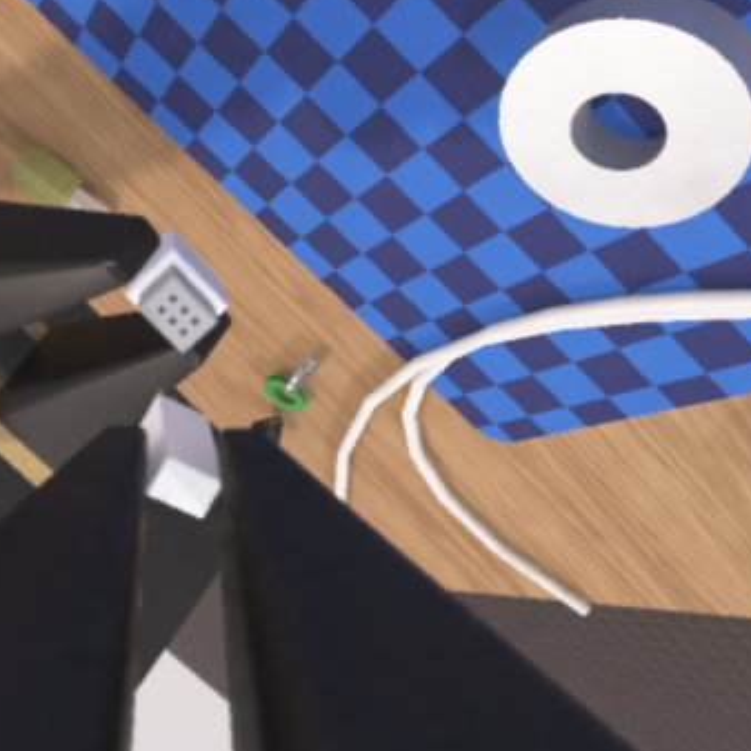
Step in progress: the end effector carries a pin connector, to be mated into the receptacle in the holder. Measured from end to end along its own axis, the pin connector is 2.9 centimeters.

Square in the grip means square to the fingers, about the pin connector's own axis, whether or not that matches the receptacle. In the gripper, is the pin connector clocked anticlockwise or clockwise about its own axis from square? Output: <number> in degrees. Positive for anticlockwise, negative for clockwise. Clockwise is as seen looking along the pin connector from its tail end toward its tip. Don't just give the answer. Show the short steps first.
Across its tip, its midline runs from [154, 395] to [186, 410]
Square in the fingers, that would run from [152, 403] to [188, 402]
So it's rolled about 27° clockwise
Answer: -27

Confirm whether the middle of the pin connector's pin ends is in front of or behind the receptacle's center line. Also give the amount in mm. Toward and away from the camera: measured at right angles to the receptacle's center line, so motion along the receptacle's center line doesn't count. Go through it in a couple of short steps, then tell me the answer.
Tip at [170, 403], receptacle at [178, 315]
Gap along the axis ≈ 3.2 mm
Pushed straight in, it lands at [170, 395]
Its miss has a component of 78.5 px away from the viewer
Scale that way ≈ 5.85 px/mm
Offset = 78.5 / 5.85 = 13.4 mm
Answer: behind, 13.4 mm

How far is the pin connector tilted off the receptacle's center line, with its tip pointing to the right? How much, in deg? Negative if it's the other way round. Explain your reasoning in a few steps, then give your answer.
Tip at [170, 403]
20 mm back along its center line: [180, 459]
If it were straight, that would be at [173, 459]
The difference has a component of 6.4 px to the right
At about 7.07 px/mm, that's 6.4 / 7.07 = 0.9 mm
Its tail end leans asin(0.9 / 20) = 3° that way, so its tip points to the left
Answer: -3

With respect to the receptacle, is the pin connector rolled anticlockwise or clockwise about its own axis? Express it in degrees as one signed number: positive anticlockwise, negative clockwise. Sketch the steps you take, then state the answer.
Across its tip, its midline runs from [154, 395] to [186, 410]
Matched to the receptacle, that would run from [158, 391] to [182, 414]
So it's rolled about 18° anticlockwise
Answer: 18

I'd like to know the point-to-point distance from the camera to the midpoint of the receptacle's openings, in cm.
14.1 cm

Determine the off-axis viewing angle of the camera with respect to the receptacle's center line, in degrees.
18°

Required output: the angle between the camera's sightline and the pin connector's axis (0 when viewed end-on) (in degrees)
24°

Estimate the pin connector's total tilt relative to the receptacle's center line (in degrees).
3°
